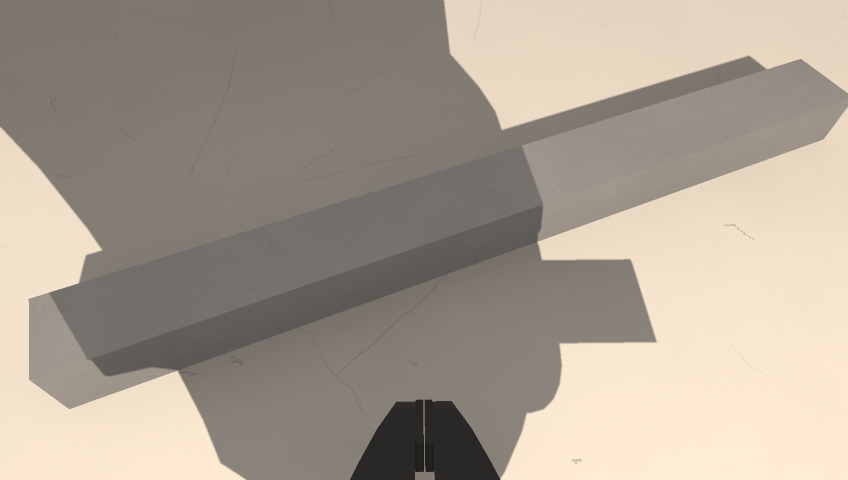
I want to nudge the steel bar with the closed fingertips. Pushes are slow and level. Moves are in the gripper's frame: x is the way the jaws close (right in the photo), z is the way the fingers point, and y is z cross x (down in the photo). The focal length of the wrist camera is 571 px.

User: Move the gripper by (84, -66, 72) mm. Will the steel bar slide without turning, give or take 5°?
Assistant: No

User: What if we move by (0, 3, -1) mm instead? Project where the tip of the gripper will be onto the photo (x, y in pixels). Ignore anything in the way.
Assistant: (424, 433)
